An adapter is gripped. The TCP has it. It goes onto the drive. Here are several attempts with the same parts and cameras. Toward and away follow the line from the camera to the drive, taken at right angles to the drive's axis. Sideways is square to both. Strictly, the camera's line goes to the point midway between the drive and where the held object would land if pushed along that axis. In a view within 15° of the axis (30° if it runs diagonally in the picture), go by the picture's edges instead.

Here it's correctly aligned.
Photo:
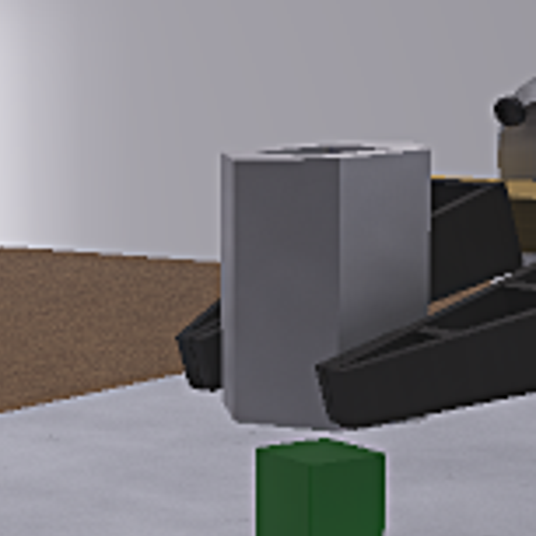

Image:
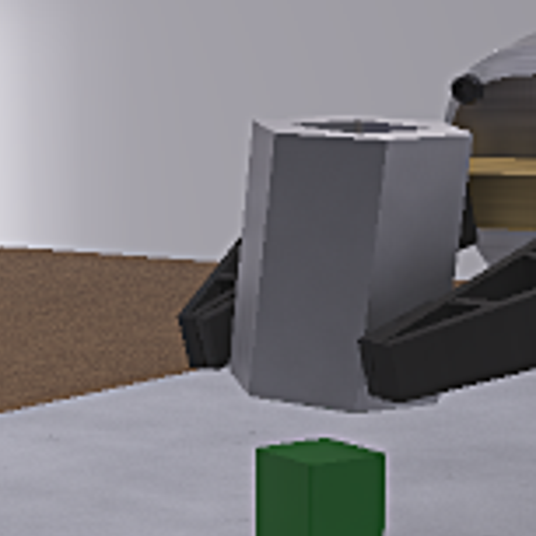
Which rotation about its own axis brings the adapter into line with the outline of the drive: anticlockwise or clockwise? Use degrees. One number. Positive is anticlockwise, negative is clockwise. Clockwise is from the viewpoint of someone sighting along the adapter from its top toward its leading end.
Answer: -4
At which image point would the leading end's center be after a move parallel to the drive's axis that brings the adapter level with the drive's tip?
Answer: (328, 449)

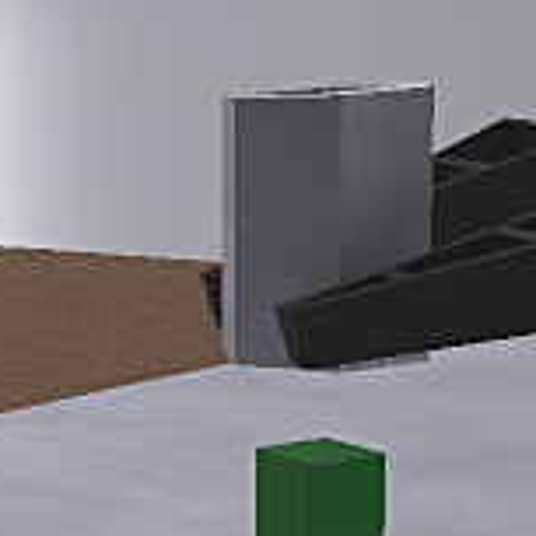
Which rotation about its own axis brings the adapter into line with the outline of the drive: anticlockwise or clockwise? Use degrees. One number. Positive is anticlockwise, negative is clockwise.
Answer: 0
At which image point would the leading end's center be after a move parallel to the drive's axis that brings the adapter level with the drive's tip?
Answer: (320, 451)

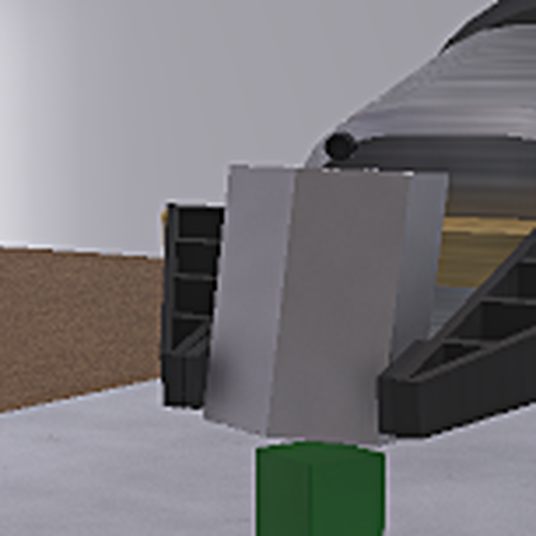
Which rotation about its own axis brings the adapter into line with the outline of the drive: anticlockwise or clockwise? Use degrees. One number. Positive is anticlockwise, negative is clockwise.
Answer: -29
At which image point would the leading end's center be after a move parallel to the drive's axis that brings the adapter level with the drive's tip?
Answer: (307, 449)

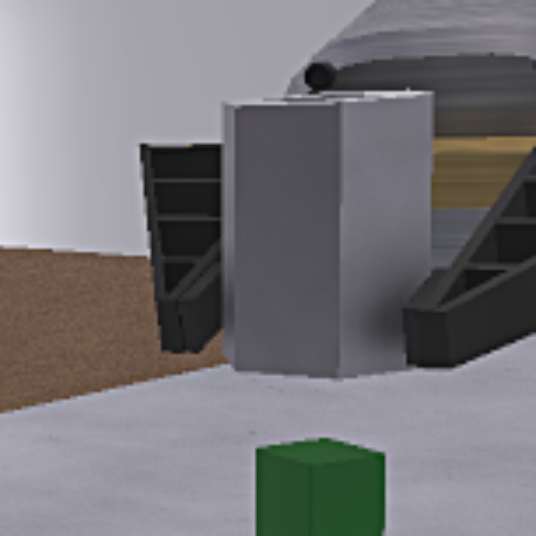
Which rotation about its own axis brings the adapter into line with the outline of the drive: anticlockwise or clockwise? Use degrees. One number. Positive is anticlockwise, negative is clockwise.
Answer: 0
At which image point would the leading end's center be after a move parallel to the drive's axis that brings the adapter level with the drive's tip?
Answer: (320, 450)

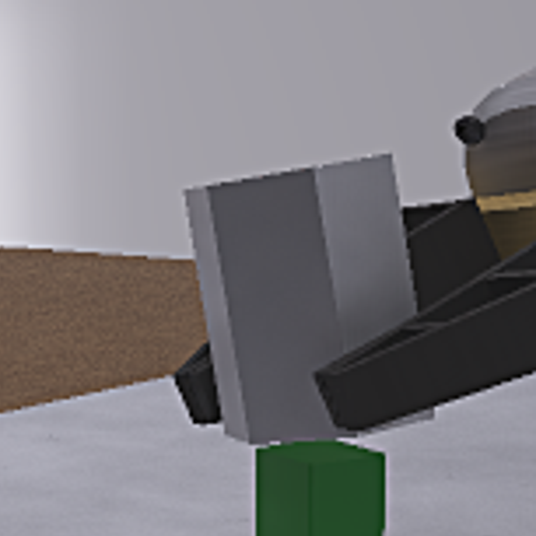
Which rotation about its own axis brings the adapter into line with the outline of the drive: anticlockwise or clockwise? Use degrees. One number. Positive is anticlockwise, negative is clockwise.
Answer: -7
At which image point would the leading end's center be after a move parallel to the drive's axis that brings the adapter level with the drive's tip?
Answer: (326, 449)

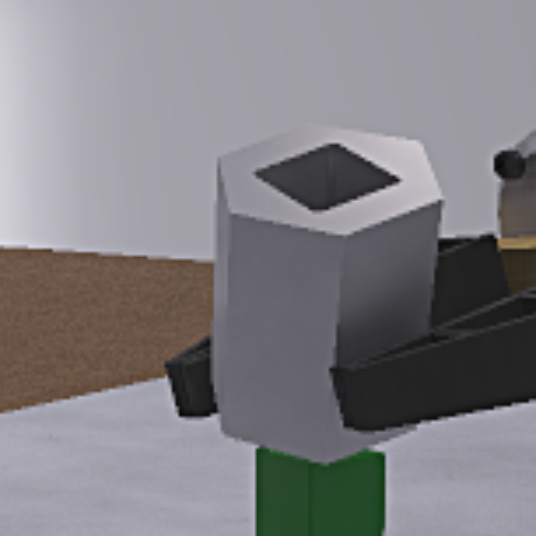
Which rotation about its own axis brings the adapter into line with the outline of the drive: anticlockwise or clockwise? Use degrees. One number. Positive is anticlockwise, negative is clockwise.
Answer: 0
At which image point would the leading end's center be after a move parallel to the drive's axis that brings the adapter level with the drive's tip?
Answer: (309, 457)

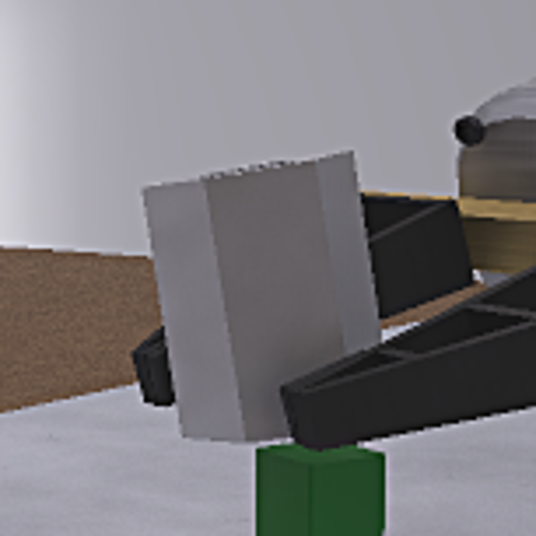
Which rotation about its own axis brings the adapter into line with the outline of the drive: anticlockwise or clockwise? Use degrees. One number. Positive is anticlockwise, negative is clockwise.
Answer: 29
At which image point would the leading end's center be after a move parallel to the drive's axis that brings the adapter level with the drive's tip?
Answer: (285, 451)
